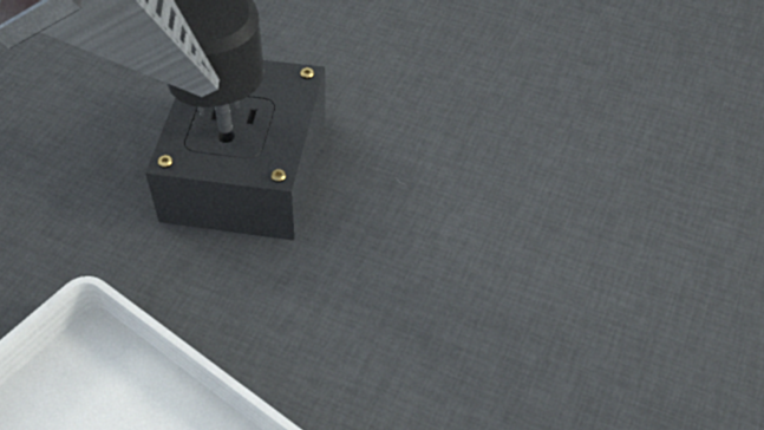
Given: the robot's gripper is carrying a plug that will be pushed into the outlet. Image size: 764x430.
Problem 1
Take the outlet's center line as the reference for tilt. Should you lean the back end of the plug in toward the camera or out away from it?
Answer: away
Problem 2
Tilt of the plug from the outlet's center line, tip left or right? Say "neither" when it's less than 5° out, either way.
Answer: neither
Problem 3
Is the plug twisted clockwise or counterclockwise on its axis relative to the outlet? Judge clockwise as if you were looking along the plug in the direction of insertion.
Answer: Counterclockwise
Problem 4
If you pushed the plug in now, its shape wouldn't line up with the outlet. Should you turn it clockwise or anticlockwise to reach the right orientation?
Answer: Turn it clockwise.
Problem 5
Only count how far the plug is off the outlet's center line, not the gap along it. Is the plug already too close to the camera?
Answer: No
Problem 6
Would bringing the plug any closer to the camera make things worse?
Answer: No
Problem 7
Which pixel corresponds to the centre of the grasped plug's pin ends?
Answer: (221, 116)
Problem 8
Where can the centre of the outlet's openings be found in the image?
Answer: (230, 124)
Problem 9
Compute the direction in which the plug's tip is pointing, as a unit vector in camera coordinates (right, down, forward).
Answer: [0.04, 0.51, 0.86]
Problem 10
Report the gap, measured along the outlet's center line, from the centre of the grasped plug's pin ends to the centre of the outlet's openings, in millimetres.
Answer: 3.0 mm
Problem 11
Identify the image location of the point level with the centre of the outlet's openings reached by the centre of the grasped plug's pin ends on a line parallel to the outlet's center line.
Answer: (222, 123)
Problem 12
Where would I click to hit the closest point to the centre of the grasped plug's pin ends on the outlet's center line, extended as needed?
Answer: (229, 117)
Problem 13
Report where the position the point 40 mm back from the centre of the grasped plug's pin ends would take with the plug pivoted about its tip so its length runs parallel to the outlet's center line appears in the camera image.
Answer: (207, 18)
